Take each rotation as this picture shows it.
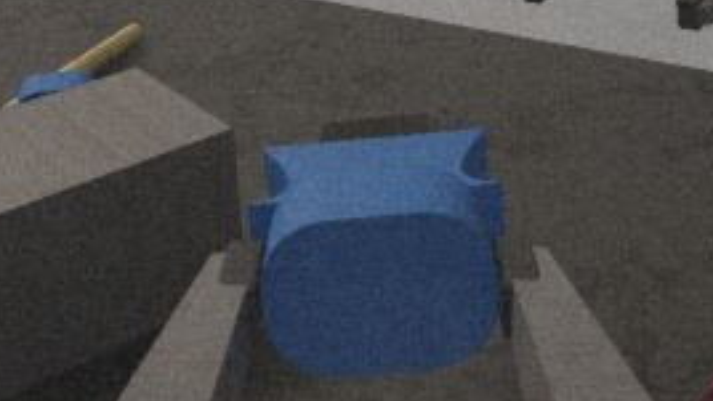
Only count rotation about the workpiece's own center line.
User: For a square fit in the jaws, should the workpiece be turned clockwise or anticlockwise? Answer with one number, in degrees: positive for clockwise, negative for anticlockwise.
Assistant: 4
